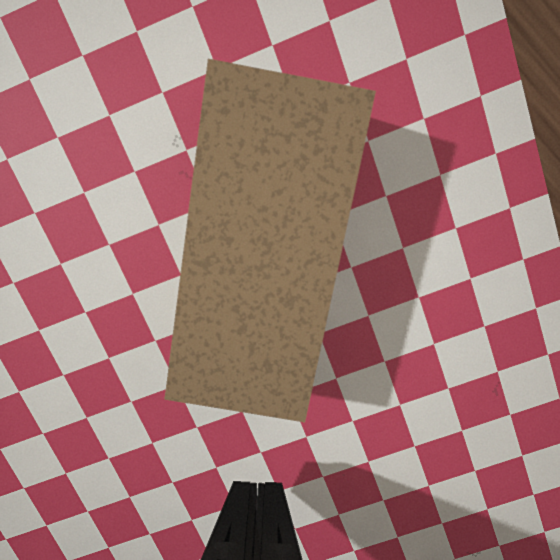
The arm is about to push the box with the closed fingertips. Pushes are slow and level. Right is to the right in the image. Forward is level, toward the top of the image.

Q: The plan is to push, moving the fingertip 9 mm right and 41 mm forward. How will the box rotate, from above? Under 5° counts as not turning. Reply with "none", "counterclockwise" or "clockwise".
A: counterclockwise

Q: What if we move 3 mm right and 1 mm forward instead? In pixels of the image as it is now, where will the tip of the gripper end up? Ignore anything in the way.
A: (267, 491)

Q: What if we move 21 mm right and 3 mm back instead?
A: (340, 506)
